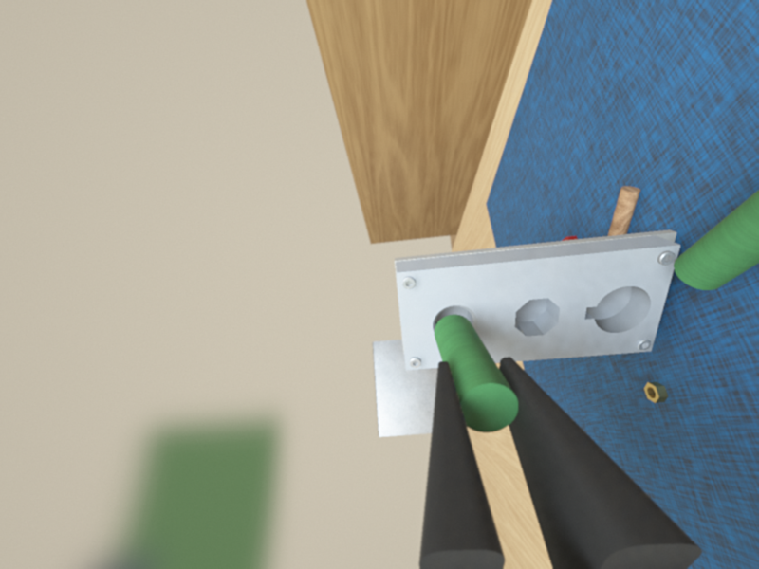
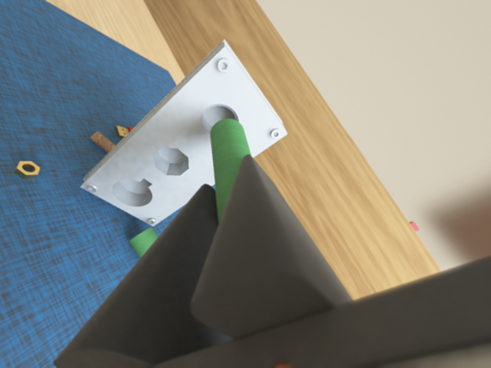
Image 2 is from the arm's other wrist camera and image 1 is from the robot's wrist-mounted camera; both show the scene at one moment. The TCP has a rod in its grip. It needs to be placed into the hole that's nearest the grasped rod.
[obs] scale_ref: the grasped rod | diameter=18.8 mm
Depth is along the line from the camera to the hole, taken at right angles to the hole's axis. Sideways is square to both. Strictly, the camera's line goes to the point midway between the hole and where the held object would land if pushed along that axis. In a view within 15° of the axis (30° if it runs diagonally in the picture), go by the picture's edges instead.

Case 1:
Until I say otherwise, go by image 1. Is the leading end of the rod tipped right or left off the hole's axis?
left

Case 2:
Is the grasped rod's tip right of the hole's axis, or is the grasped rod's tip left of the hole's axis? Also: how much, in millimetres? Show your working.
Leading end at (453, 332), hole at (454, 324)
Gap along the axis ≈ 12.0 mm
Pushed straight in, it lands at (449, 319)
Its miss has a component of 3.7 px left
Scale that way ≈ 1.97 px/mm
Offset = 3.7 / 1.97 = 1.9 mm
Final answer: left, 1.9 mm

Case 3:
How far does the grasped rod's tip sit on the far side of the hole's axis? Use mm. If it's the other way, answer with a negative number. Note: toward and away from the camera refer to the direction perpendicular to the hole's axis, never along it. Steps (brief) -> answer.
Image 1: leading end at (453, 332), hole at (454, 324)
Image 2: leading end at (227, 134), hole at (219, 123)
Let g be the gap along the axis, d the offset away from image 1's camera, and s the offset to the right in image 1
s ≈ -1.9 mm
In image 1 it looks 3.3 mm out along the axis: 0.55 g + 0.84 d + 0.01 s = 3.3
In image 2 it looks 5.6 mm out along the axis: 0.42 g - 0.5 d + 0.76 s = 5.6
Solving: g = 12.1 mm, d = -4.0 mm
Final answer: -4.0

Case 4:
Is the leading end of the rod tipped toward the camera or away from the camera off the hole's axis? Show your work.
If it were straight, the rod would be seen about 34° from end-on
It's seen about 27° from end-on
Its back end leans 34 - 27 = 7° toward the camera, so its leading end points away from the camera
Final answer: away
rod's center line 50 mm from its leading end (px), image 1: (482, 394)
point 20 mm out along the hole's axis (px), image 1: (463, 347)
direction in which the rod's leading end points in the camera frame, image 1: [0.03, -0.30, 0.95]
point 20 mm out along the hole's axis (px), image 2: (219, 140)
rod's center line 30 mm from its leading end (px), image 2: (234, 172)
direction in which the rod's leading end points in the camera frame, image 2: [-0.15, -0.73, 0.67]
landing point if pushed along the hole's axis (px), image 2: (226, 124)

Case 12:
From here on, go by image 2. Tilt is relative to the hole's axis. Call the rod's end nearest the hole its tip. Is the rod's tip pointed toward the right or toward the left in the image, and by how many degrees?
Toward the left, 4°
